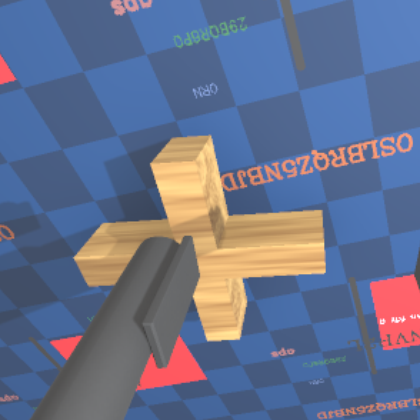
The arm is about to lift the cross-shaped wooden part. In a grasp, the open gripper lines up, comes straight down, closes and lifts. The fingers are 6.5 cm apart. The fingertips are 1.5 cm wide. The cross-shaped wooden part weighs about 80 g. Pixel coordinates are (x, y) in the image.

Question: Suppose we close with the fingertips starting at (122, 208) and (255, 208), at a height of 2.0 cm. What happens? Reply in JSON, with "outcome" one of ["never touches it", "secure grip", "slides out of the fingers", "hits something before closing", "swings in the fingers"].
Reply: {"outcome": "secure grip"}
